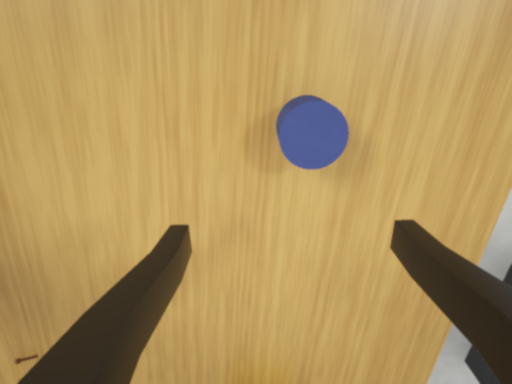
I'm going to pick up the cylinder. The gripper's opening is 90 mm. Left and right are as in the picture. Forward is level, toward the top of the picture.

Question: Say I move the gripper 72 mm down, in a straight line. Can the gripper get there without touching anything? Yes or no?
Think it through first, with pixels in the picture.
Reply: Path of the gripper's tip: (290, 236) to (280, 179)
Height above the table: 108 mm to 36 mm
Nothing is in the way.
Answer: Yes
